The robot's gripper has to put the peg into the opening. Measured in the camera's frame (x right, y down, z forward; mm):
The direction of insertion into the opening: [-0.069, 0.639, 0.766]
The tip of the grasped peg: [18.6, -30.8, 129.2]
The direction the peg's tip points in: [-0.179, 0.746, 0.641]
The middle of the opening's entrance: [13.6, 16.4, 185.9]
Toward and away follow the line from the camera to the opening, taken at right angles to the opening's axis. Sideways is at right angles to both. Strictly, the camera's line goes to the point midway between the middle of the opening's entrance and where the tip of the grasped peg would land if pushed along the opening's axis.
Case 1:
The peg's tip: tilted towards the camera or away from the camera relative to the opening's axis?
Towards
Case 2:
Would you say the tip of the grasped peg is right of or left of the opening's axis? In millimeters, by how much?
0.0 mm
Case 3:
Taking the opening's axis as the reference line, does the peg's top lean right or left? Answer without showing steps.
Right
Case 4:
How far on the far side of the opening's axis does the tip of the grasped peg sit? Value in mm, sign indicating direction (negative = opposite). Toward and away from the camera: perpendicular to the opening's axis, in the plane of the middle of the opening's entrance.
-0.1
